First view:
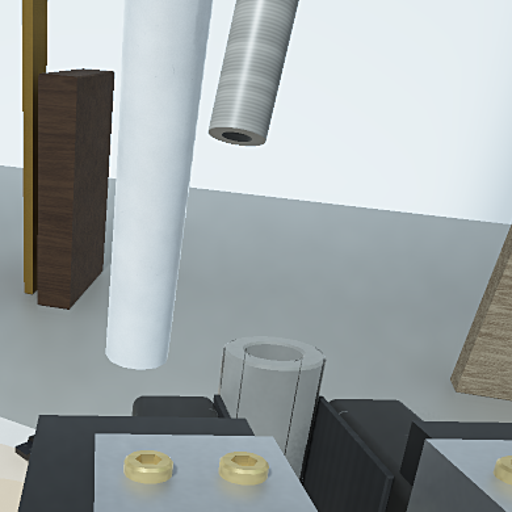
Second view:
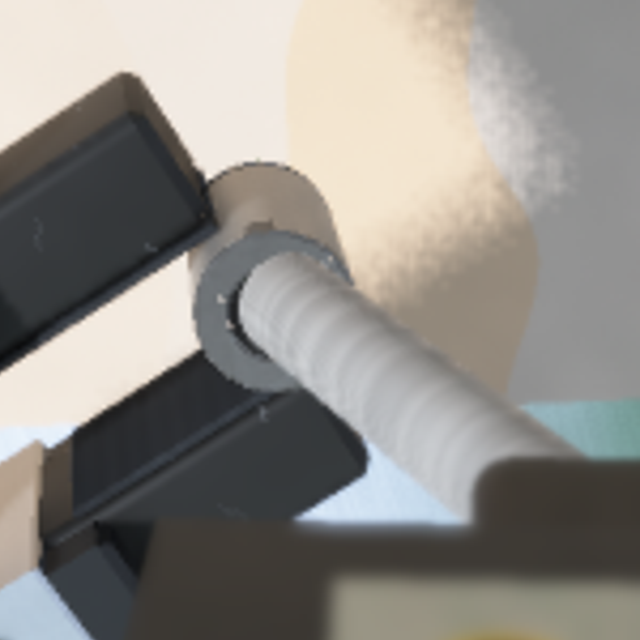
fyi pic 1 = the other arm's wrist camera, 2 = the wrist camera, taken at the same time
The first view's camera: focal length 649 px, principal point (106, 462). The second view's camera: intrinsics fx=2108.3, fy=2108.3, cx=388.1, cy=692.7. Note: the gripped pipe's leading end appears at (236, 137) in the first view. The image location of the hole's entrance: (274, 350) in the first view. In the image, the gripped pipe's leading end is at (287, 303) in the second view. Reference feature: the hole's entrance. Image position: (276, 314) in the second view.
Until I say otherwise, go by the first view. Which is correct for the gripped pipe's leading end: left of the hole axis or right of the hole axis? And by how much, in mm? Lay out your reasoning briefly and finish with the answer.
Tip at (236, 137), hole at (274, 350)
Gap along the axis ≈ 25.9 mm
Pushed straight in, it lands at (214, 340)
Its miss has a component of 60.7 px left
Scale that way ≈ 7.28 px/mm
Offset = 60.7 / 7.28 = 8.3 mm
Answer: left, 8.3 mm
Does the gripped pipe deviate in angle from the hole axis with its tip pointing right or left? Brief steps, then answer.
Tip at (236, 137)
10 mm back along its center line: (256, 47)
If it were straight, that would be at (247, 40)
The difference has a component of 9.3 px right
At about 8.6 px/mm, that's 9.3 / 8.6 = 1.1 mm
Its back end leans asin(1.1 / 10) = 6° that way, so its tip points left
Answer: left
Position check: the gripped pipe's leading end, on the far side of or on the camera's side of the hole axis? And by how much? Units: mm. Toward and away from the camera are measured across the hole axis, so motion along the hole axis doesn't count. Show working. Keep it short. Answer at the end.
The first view: tip at (236, 137), hole at (274, 350)
The second view: tip at (287, 303), hole at (276, 314)
Let g be the gap along the axis, d the offset away from the first view's camera, and s the offset to the right in the first view
s ≈ -8.3 mm
In the first view it looks 25.2 mm out along the axis: 0.95 g + 0.3 d + 0.01 s = 25.2
In the second view it looks 0.9 mm across the axis (right is positive): 0.99 d + 0.14 s = 0.9
Solving: g = 26.0 mm, d = 2.1 mm
Answer: far side, 2.1 mm
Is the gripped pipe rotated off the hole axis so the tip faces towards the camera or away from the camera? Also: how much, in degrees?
towards, 16°
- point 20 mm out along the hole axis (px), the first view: (298, 193)
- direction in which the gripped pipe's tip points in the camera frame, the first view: [-0.19, 0.95, 0.23]
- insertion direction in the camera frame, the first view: [-0.03, 0.88, 0.47]
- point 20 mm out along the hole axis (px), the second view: (292, 392)
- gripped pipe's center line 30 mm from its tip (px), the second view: (469, 447)
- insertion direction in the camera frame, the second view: [-0.11, -0.45, 0.89]
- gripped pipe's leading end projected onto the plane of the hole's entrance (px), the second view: (267, 212)
